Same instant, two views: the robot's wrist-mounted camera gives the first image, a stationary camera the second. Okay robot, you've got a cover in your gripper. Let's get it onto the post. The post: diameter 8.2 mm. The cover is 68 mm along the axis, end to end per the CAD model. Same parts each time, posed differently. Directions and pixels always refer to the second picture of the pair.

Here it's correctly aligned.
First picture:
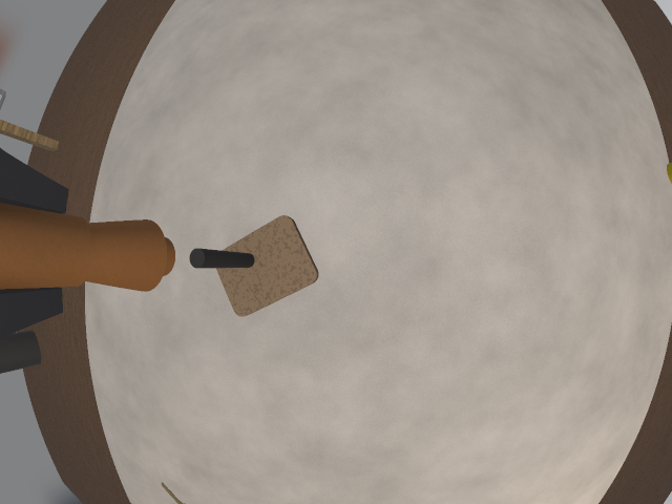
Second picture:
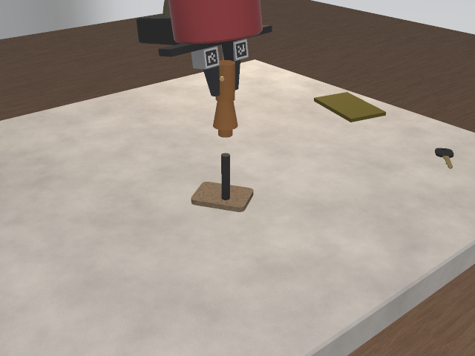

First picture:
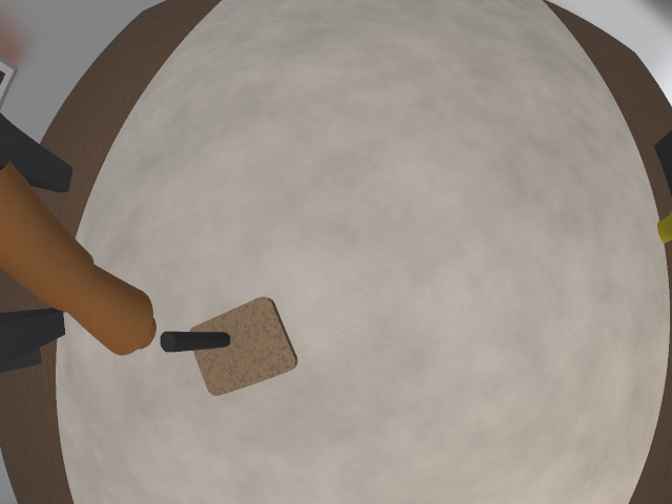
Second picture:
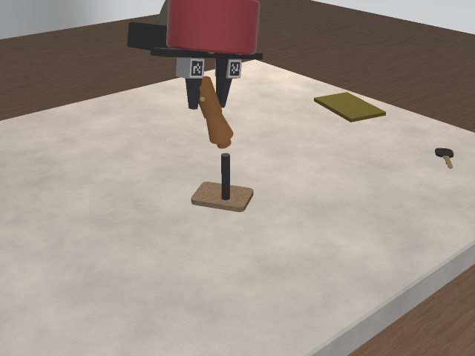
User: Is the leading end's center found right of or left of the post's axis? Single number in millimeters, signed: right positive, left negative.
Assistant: -1
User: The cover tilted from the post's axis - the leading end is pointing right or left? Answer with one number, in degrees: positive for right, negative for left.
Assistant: 16.8
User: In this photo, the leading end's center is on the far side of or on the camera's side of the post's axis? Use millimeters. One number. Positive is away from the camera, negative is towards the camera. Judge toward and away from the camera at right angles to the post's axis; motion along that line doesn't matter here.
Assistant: -4
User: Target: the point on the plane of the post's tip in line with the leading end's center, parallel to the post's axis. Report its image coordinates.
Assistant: [224, 156]

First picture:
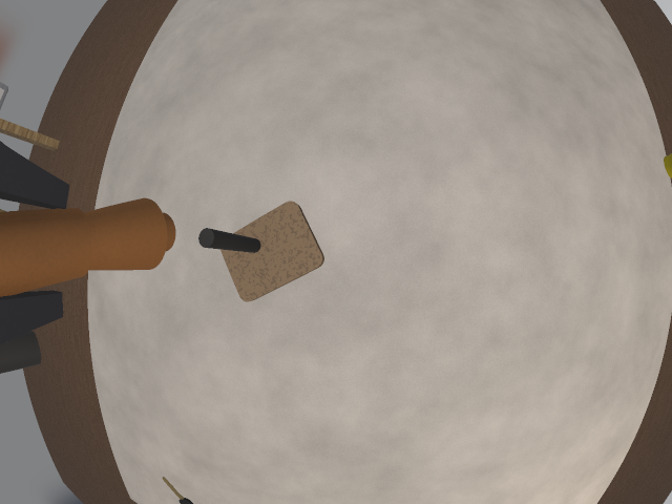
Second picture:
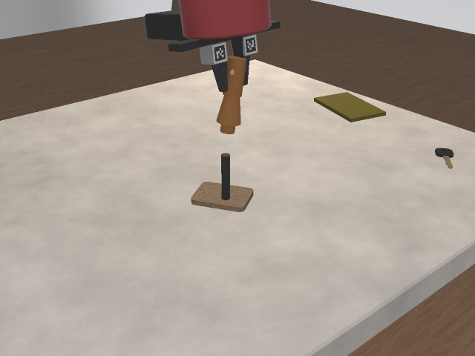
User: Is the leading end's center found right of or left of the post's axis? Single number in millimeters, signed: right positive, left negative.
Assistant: 2
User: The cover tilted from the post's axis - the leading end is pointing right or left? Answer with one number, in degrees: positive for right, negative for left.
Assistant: -7.3
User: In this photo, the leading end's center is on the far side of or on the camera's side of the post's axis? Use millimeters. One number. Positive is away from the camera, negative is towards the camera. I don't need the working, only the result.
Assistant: -1
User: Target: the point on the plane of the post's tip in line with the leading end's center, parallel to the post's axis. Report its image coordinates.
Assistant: [227, 155]

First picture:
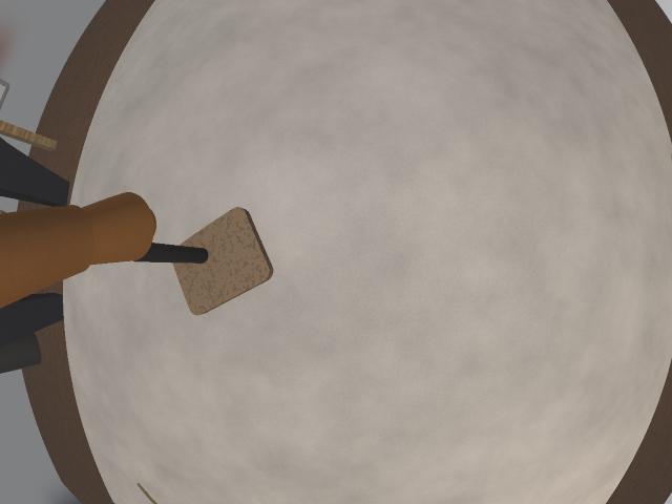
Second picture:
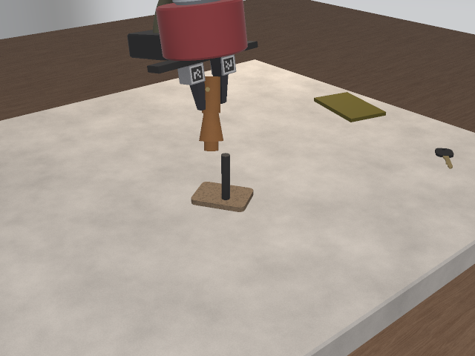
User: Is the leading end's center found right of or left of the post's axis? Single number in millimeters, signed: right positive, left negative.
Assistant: -13
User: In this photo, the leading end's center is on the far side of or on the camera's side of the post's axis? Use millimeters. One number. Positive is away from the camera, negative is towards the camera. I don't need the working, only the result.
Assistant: 0
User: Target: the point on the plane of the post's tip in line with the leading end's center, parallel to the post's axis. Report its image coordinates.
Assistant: [211, 154]

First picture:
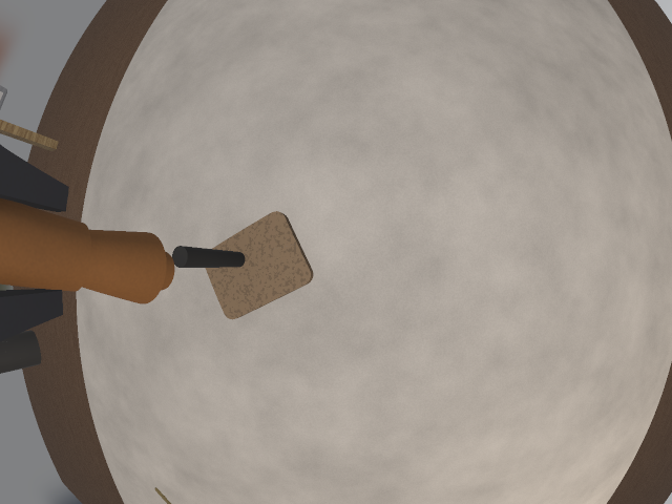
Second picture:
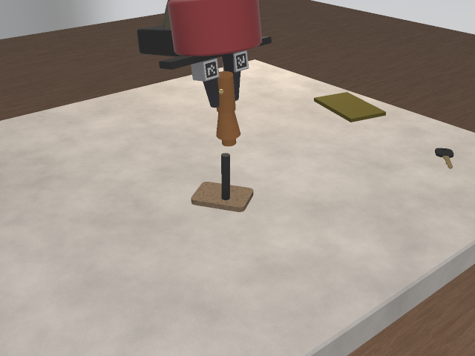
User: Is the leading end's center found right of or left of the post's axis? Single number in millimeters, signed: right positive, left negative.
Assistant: 3
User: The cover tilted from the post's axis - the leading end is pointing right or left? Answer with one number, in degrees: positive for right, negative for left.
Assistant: 4.3
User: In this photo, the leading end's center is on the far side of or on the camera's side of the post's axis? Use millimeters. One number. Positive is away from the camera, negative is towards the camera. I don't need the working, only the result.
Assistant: 4
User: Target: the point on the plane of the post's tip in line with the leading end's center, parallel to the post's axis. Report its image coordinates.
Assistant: [229, 153]

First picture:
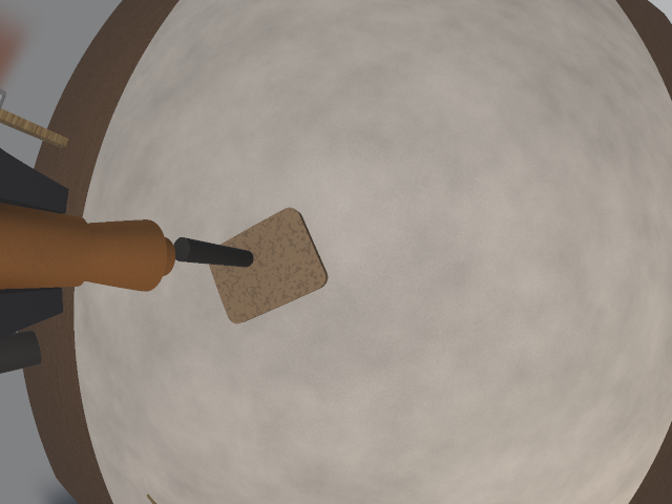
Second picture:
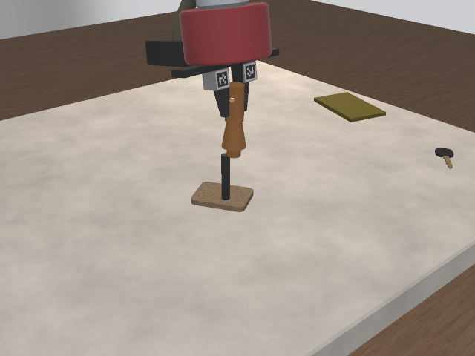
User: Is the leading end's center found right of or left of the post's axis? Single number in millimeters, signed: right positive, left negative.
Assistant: 8
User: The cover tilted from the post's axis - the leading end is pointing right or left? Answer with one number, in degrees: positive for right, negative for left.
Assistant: -0.8
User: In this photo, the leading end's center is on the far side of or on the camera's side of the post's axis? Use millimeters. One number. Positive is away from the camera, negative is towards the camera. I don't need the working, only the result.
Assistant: -4
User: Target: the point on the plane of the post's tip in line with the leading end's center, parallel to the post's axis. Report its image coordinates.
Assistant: [233, 156]
